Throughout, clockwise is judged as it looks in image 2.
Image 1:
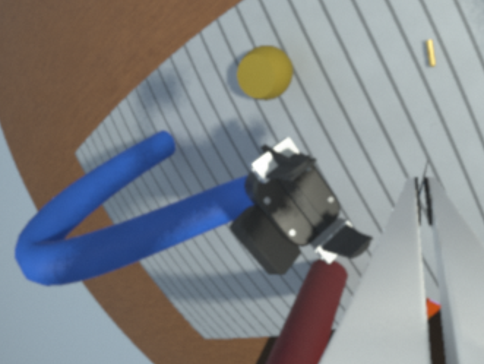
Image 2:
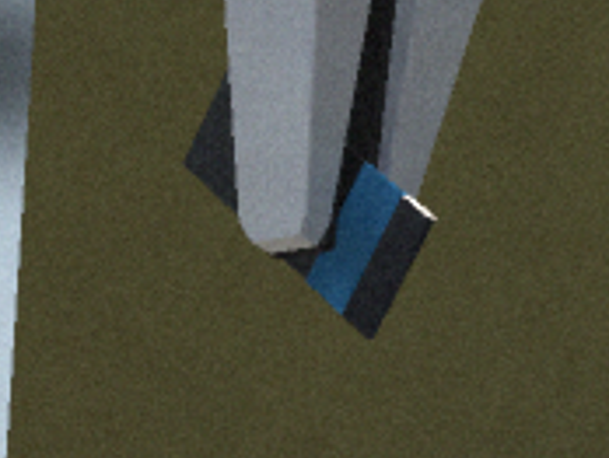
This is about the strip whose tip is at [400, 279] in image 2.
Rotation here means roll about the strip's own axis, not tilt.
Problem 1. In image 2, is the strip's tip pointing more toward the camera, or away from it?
Toward
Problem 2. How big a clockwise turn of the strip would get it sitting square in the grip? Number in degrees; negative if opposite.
+16
